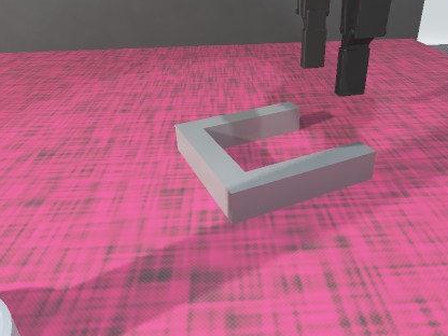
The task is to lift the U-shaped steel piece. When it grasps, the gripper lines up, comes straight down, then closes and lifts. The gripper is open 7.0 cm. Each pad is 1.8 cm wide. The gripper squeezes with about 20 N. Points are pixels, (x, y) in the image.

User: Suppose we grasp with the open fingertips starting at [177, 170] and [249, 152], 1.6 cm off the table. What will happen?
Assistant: It slips out of the fingers as they lift.
